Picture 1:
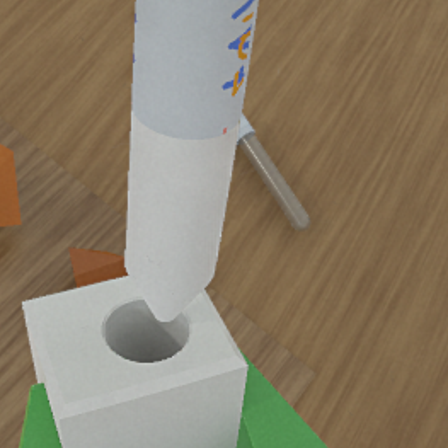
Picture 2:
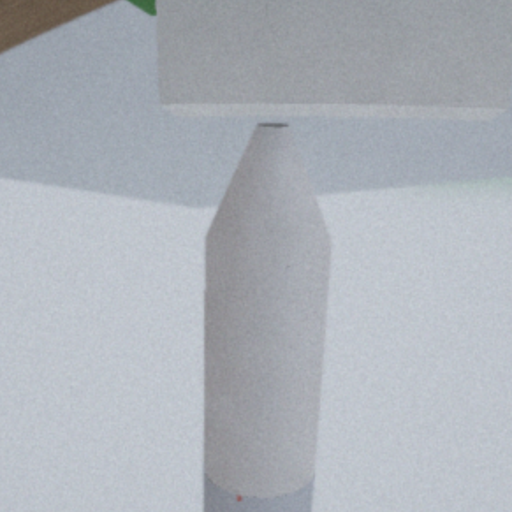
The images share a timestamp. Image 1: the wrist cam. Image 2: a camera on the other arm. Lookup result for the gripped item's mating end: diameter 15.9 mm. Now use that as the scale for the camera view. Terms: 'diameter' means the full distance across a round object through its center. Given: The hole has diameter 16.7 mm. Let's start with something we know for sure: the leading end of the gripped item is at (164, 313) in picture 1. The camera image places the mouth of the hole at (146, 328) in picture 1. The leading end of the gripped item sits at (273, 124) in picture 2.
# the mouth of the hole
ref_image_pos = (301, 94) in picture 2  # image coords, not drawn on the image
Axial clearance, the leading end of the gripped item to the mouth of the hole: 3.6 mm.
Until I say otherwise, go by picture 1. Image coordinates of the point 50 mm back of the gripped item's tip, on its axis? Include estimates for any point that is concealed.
(187, 94)
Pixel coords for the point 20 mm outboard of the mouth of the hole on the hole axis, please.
(145, 251)
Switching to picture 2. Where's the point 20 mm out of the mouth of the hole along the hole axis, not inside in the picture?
(298, 247)
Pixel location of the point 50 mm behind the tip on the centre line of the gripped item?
(258, 477)
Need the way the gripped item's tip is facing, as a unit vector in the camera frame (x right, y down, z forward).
[0.04, -0.94, -0.33]
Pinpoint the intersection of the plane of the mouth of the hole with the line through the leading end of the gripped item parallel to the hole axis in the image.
(273, 95)
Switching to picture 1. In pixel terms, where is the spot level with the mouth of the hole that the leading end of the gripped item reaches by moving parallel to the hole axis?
(164, 326)
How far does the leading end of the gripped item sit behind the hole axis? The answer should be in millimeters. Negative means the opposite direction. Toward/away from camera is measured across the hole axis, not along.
+0.3
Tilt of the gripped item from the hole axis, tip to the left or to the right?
left
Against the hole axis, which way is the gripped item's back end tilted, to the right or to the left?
right
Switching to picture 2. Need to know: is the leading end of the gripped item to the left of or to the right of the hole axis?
left
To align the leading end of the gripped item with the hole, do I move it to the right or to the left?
right
